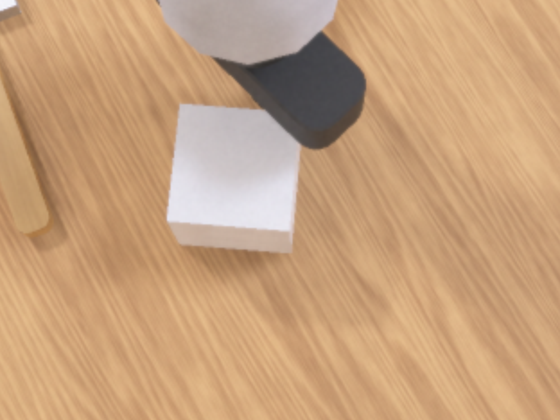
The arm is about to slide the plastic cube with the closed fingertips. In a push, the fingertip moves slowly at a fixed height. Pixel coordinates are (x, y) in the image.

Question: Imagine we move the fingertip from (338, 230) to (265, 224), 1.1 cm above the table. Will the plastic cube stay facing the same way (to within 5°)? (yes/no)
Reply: no
